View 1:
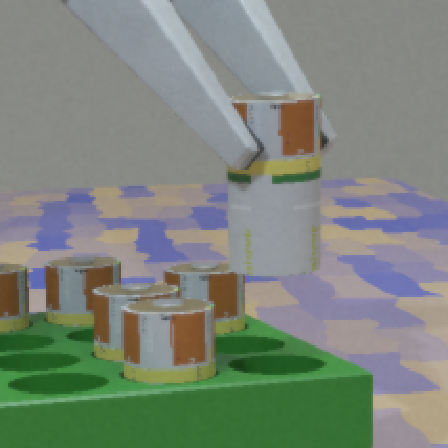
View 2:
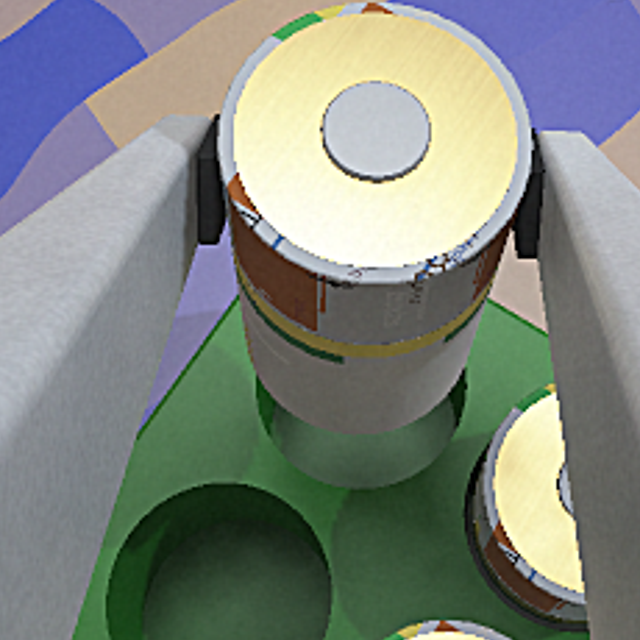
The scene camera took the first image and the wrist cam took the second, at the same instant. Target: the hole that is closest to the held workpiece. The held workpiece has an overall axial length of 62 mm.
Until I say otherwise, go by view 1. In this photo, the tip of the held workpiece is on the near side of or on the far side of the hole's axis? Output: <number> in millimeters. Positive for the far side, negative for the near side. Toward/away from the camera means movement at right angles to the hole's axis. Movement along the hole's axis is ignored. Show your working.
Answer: View 1: bottom at [275, 268], hole at [276, 364]
View 2: bottom at [358, 322], hole at [361, 381]
Let g be the gap along the axis, d the offset away from view 1's camera, and s the offset to the right in view 1
s ≈ -0.5 mm
In view 1 it looks 34.6 mm out along the axis: 0.98 g + 0.2 d = 34.6
In view 2 it looks 0.0 mm across the axis (right is positive): -0.84 d - 0.55 s = 0.0
Solving: g = 35.2 mm, d = 0.3 mm
=> 0.3

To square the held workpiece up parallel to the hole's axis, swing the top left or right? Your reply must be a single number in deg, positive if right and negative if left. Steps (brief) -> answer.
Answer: Bottom at [275, 268]
50 mm back along its center line: [273, 128]
If it were straight, that would be at [274, 127]
The difference has a component of 0.8 px left
At about 2.86 px/mm, that's 0.8 / 2.86 = 0.3 mm
Its top leans asin(0.3 / 50) = 0° that way
=> 0

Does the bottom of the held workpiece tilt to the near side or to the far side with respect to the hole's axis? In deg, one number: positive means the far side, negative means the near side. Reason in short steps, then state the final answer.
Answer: If it were straight, the held workpiece would be seen about 82° from end-on
It's seen about 79° from end-on
Its top leans 82 - 79 = 3° to the near side, so its bottom points to the far side
=> 3

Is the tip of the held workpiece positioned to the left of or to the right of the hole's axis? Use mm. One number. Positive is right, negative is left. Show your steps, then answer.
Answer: Bottom at [275, 268], hole at [276, 364]
Gap along the axis ≈ 35.3 mm
Pushed straight in, it lands at [275, 364]
Its miss has a component of 1.4 px left
Scale that way ≈ 2.75 px/mm
Offset = 1.4 / 2.75 = 0.5 mm
=> -0.5

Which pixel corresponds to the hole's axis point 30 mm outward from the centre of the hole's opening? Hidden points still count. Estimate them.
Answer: [276, 283]

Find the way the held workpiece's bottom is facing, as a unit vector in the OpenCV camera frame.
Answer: [0.05, 0.96, 0.29]

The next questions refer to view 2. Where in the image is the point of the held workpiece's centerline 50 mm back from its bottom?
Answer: [371, 178]

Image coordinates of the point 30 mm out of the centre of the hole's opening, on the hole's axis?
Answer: [358, 329]

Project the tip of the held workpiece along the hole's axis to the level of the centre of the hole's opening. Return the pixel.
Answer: [361, 385]
